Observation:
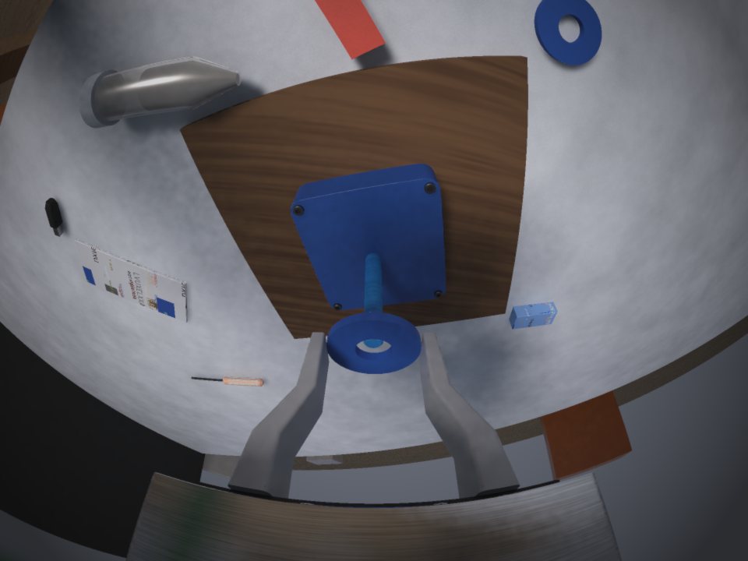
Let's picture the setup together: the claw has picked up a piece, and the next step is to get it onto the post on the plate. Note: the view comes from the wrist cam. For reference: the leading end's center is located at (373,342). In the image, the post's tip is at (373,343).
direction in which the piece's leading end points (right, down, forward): [0.02, -0.67, 0.75]
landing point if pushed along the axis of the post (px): (373,340)
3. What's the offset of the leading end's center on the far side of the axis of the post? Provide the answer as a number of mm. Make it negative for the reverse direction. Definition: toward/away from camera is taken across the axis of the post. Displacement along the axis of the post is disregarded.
-2.9
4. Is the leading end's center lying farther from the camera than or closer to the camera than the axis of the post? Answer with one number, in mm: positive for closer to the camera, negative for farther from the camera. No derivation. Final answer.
2.9
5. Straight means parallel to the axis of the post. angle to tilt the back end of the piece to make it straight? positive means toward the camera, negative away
-2°
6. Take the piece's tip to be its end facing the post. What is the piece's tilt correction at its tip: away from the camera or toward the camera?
The tip needs 2° toward the camera.
